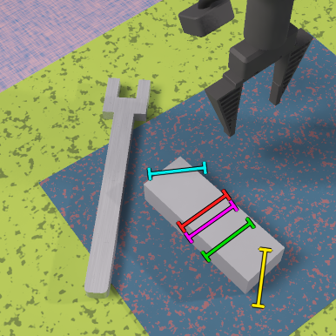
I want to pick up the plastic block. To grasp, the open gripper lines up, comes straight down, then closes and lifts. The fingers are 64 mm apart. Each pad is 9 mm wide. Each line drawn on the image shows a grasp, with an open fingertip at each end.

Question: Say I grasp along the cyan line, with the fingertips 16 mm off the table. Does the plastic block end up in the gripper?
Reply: No
